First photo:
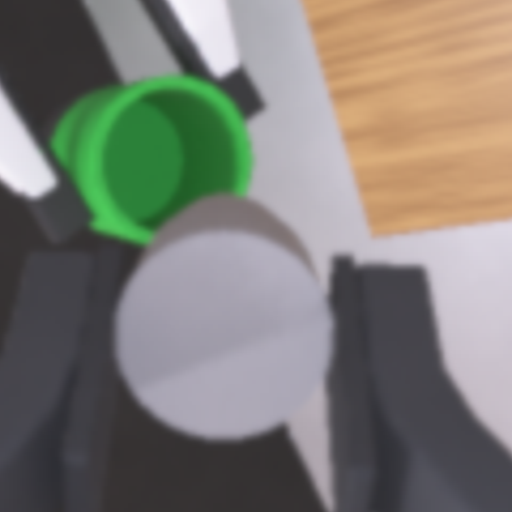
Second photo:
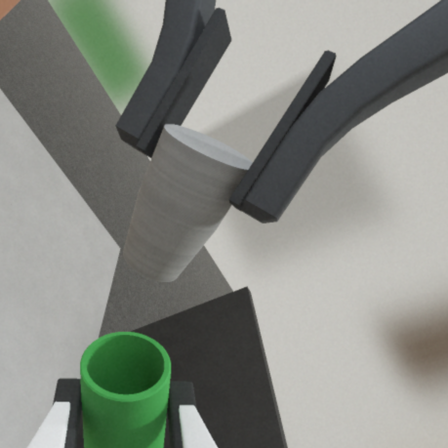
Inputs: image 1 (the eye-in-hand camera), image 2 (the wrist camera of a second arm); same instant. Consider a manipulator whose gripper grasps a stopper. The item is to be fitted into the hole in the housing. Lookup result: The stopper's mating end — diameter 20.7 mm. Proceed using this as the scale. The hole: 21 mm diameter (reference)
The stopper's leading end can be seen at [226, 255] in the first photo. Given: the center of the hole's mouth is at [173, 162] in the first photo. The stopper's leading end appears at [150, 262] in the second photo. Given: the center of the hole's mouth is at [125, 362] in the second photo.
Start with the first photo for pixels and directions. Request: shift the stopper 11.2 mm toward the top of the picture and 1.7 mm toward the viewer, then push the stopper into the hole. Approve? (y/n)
No. Swing the stopper's back end 12.4° toward the top of the picture and 16.5° away from the viewer, pivoting on its leading end. Then make that move, and push it straight in.
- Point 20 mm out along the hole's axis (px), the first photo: [214, 163]
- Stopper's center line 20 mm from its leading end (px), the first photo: [224, 301]
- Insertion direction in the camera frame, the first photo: [-0.25, -0.18, 0.95]
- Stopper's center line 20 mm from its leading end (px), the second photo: [184, 195]
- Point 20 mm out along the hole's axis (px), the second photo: [126, 302]
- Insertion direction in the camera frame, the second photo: [-0.01, 0.88, 0.47]
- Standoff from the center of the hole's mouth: 25.7 mm
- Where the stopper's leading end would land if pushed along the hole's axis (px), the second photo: [146, 337]
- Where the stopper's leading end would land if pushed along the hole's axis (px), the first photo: [173, 241]
